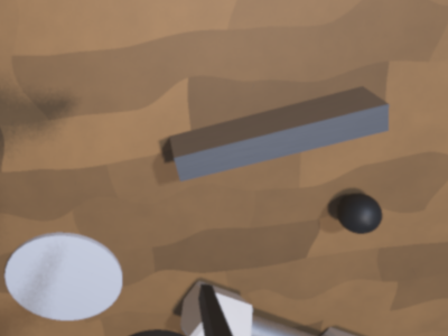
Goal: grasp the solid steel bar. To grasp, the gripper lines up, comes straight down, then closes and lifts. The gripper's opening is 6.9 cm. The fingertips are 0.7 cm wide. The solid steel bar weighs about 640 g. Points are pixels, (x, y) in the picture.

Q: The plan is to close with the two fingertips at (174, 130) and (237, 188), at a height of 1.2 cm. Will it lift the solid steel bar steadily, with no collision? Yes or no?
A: No
